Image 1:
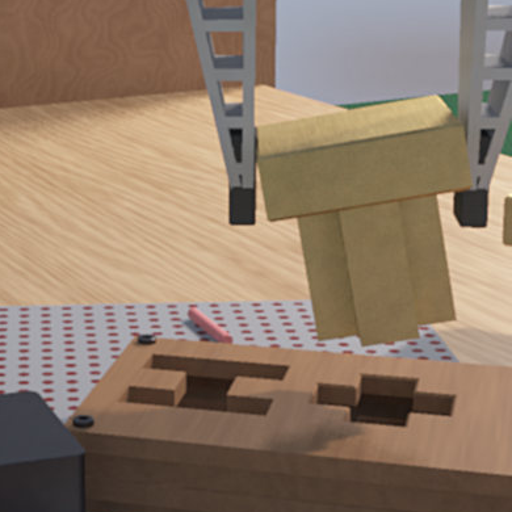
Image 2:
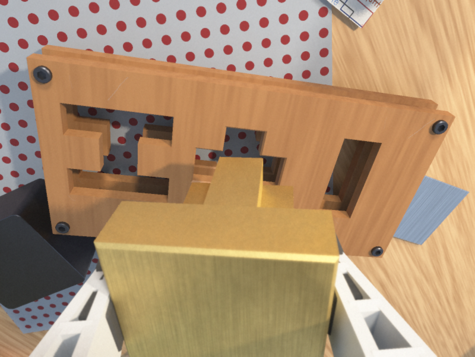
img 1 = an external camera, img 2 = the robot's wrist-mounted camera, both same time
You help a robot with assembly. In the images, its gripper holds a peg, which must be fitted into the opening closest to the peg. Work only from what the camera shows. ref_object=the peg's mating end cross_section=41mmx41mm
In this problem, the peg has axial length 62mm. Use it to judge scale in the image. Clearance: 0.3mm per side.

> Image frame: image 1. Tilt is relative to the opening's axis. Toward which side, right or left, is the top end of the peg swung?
left

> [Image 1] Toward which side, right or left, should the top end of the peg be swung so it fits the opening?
right

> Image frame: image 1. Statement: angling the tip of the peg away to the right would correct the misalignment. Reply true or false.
false
